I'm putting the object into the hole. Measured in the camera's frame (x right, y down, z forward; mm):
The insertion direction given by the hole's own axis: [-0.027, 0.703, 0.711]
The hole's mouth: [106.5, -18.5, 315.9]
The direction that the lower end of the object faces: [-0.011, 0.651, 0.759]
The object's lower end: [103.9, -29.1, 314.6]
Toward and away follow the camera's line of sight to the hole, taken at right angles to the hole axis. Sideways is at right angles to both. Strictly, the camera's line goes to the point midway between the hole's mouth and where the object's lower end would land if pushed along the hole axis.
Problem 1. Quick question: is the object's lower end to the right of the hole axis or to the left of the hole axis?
left

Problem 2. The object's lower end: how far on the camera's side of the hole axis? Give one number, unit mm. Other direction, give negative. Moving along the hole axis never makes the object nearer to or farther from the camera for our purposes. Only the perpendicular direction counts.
-4.9

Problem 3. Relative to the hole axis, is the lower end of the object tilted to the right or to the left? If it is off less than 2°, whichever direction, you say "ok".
ok

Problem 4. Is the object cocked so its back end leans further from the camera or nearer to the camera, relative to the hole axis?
nearer
